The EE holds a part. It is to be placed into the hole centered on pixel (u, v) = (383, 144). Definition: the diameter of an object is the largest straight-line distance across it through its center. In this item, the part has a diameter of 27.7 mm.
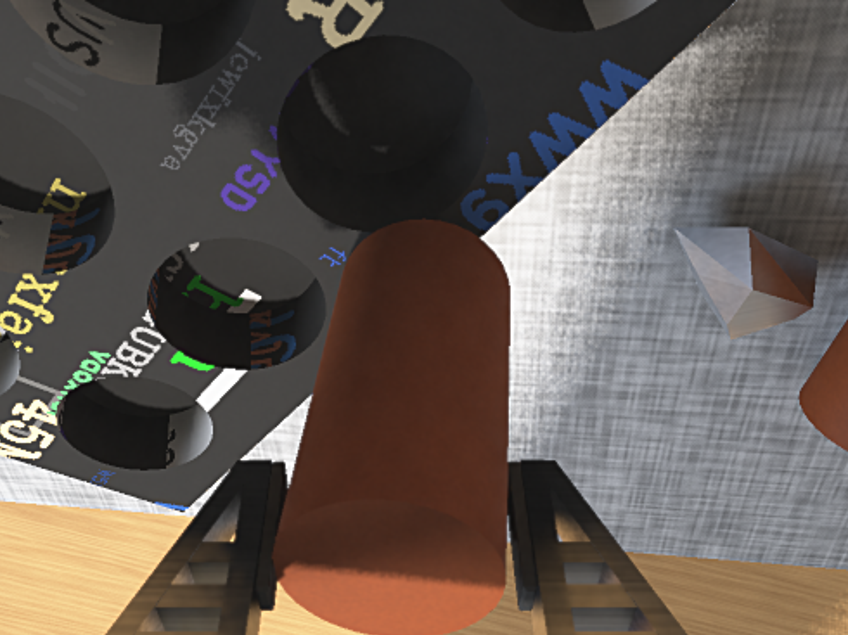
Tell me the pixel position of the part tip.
(424, 298)
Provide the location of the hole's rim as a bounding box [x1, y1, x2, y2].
[276, 35, 487, 232]
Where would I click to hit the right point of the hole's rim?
(487, 124)
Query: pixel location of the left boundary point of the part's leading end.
(342, 304)
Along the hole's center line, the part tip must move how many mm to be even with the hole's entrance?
4.4 mm
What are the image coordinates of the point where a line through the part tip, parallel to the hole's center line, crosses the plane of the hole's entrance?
(421, 279)
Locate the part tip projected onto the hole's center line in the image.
(386, 164)
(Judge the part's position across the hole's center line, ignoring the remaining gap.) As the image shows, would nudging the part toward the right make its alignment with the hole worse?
Yes
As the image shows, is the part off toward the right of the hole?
Yes
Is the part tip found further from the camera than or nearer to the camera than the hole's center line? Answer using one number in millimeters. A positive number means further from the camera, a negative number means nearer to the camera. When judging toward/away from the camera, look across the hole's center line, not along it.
25.1
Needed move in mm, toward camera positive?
25.1 mm
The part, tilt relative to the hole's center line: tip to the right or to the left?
Right
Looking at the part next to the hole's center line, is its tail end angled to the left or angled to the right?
Left
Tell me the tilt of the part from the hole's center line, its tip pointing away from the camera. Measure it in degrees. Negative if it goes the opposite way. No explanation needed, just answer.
10
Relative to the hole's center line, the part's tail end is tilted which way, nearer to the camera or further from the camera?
Nearer
